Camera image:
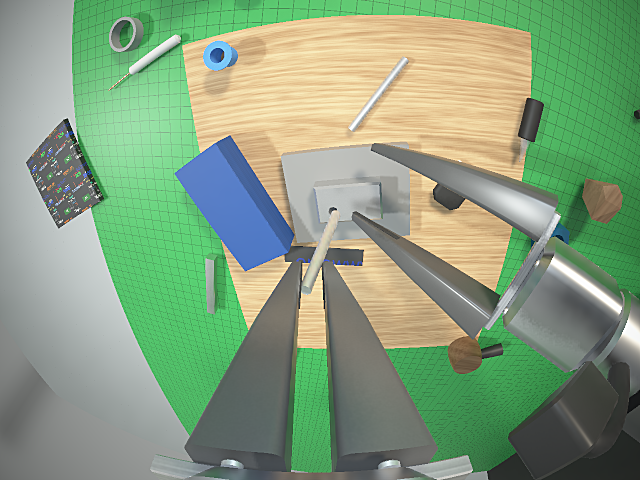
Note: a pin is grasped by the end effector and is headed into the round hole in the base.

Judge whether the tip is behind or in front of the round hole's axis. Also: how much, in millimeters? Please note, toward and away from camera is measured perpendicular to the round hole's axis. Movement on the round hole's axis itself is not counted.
In front, 11 mm

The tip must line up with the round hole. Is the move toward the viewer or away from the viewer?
Away

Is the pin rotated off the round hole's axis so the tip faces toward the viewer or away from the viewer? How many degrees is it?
Toward, 9°

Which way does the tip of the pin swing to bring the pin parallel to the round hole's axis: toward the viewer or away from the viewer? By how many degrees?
Away, 9°

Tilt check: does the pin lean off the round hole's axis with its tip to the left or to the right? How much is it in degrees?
Right, 9°

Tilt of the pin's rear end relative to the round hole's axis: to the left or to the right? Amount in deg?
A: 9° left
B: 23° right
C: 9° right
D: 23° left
A
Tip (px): (336,214)
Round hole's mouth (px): (333,211)
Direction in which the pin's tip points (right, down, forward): [0.27, -0.62, 0.73]
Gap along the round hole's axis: 28 mm
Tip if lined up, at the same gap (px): (330,227)
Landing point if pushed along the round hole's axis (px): (337,199)
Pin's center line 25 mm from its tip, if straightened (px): (334,231)
